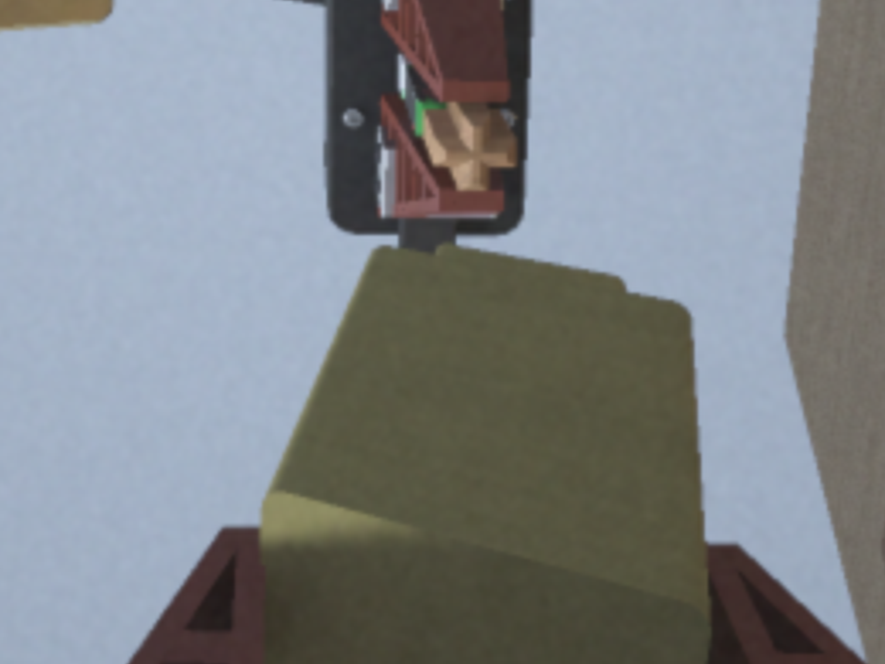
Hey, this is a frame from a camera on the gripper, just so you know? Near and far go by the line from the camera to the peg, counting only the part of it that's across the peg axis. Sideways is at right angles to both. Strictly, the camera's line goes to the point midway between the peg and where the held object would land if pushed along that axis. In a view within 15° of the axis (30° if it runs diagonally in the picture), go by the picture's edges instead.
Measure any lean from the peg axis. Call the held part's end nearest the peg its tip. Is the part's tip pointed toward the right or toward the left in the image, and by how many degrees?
Toward the right, 19°

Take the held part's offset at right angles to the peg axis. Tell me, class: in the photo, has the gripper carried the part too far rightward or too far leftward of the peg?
It has carried it too far leftward.
